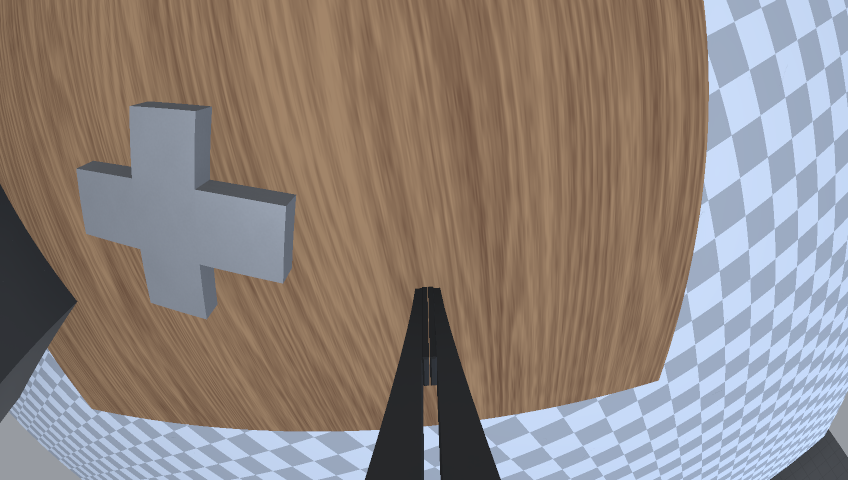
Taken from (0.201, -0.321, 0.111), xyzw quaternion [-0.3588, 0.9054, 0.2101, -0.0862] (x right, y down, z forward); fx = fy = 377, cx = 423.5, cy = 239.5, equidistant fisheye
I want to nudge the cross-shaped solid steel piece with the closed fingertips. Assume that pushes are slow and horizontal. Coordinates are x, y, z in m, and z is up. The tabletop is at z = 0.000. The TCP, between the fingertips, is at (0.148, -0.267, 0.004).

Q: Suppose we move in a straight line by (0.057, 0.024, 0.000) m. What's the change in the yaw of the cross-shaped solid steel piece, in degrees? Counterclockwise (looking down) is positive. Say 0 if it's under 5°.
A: 0

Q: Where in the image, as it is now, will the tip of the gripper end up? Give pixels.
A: (256, 243)

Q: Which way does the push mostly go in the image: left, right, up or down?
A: left

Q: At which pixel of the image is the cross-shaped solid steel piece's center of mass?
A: (172, 215)
